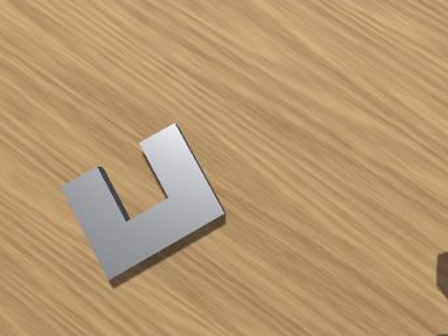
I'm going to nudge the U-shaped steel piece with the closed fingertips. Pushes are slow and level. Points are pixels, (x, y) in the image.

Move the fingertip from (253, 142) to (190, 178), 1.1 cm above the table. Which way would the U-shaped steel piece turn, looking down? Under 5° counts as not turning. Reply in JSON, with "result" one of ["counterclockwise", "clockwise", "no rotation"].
{"result": "no rotation"}
